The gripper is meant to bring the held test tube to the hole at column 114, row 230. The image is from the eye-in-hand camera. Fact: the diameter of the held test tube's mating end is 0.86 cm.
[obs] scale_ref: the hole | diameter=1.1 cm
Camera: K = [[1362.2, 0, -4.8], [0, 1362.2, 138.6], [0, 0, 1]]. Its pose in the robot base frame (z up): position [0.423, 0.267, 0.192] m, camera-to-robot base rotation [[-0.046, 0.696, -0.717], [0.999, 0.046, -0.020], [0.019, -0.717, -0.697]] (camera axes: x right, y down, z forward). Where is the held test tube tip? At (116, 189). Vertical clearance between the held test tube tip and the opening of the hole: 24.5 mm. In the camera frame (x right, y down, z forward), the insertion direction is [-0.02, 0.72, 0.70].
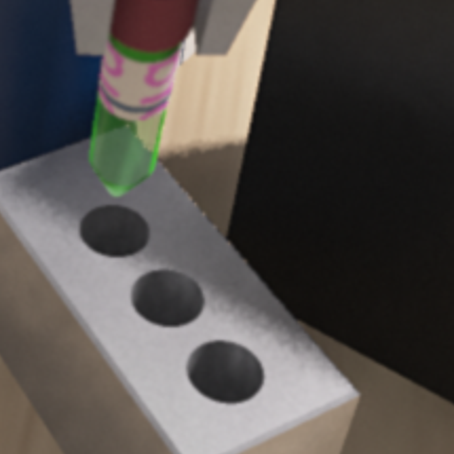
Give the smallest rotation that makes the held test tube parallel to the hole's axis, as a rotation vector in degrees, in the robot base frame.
[1, -11, 0]
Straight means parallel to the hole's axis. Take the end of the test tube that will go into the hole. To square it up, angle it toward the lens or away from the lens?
Toward the lens
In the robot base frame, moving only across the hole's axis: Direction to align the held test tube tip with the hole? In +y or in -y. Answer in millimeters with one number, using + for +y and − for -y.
1.9
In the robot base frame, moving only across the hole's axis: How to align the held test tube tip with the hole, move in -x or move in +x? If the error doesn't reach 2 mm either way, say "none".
-x
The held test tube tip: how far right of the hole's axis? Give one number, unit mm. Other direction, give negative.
-0.4
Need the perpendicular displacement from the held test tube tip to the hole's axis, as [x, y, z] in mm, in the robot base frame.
[-14.8, 1.9, 0.0]
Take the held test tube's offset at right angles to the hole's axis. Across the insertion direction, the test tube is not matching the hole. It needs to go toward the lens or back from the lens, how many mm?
Back from the lens, 14.9 mm.
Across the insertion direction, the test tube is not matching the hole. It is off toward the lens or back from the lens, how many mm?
Toward the lens, 14.9 mm.
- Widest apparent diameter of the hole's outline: 71 px
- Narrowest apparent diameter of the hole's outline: 52 px
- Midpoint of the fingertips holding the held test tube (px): (147, 24)
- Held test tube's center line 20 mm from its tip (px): (132, 102)
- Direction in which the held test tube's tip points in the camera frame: [-0.02, 0.56, 0.82]
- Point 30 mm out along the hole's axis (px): (131, 86)
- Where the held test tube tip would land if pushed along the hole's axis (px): (103, 305)
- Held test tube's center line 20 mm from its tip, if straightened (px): (129, 78)
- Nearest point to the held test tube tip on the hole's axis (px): (128, 115)
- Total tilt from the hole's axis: 11.4°
